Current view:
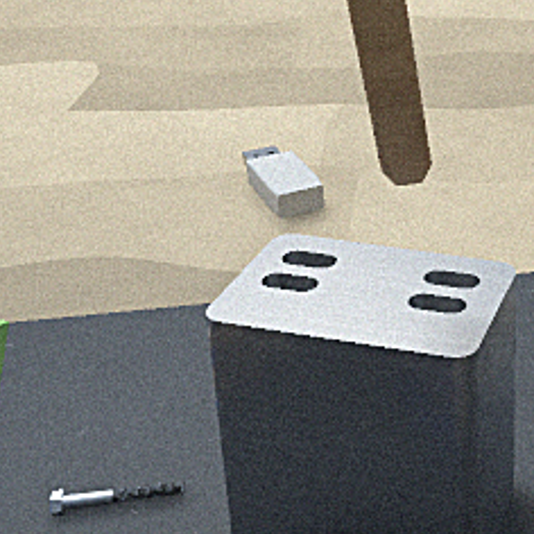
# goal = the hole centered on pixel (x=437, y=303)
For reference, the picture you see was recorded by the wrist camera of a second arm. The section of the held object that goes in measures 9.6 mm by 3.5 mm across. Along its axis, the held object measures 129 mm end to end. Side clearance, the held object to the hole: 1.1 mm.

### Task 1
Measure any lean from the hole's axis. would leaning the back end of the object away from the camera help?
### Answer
yes
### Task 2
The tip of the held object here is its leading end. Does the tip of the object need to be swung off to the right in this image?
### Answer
No.
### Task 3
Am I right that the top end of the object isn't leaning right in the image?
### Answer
Yes
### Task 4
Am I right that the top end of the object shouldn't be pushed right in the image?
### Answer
No
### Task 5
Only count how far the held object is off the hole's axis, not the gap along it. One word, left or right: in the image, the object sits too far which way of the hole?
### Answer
left
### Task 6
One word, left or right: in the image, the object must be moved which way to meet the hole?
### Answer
right
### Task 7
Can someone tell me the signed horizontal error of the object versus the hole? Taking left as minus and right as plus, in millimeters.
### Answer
-4.8 mm
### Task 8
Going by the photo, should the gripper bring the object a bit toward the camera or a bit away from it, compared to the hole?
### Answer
A bit toward the camera, 2.9 mm.
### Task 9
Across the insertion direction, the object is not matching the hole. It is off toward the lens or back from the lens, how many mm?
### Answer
Back from the lens, 2.9 mm.
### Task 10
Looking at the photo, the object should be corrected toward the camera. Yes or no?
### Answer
Yes
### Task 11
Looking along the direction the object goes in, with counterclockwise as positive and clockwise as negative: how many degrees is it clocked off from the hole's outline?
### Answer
21°
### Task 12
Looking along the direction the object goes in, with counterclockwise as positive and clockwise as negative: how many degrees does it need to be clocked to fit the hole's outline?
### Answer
-21°
